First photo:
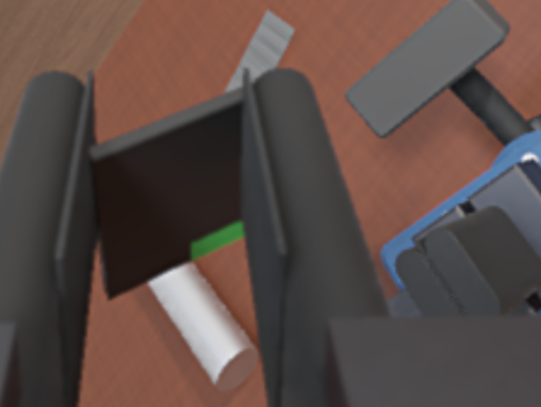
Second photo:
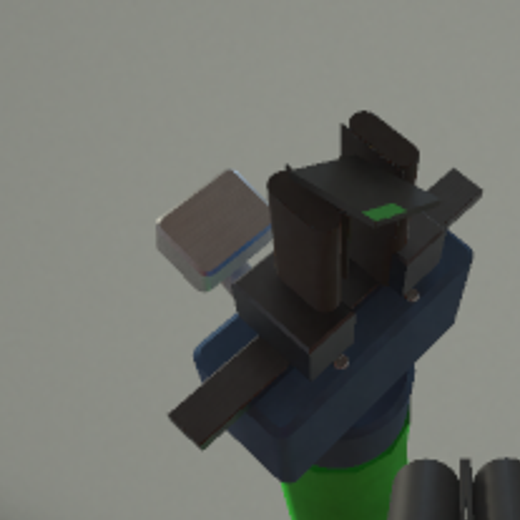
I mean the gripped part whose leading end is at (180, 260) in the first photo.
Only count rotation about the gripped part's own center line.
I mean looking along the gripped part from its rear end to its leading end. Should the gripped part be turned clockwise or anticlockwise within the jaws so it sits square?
Clockwise
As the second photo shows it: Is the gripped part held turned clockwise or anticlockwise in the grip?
Clockwise
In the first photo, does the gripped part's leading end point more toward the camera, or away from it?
Away
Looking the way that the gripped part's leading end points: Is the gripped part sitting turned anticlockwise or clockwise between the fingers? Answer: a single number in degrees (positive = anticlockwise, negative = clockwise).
25
